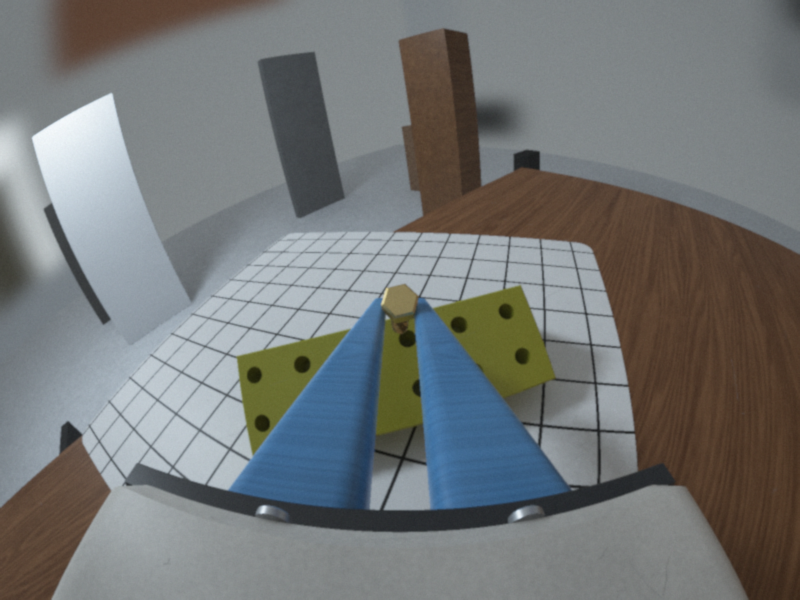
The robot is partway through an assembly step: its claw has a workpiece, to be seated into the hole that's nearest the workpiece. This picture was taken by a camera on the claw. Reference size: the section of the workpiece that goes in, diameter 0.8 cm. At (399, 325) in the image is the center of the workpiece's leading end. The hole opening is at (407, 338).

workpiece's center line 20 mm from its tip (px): (400, 311)
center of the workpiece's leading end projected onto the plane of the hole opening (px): (399, 331)
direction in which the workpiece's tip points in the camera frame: [0.00, 0.37, 0.93]
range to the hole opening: 15.4 cm

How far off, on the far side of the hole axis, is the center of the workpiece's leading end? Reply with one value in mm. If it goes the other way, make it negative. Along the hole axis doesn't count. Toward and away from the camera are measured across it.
3.3

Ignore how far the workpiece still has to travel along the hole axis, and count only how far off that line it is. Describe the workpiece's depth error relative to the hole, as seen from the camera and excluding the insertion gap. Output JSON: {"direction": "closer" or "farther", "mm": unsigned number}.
{"direction": "farther", "mm": 3.3}

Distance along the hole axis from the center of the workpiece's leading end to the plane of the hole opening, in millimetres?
Unclear when looking along the axis: about 1 to 17 mm. A look from the side would settle it.
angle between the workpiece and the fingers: 45°

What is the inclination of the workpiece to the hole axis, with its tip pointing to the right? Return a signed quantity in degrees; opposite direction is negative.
0
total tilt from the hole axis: 0°
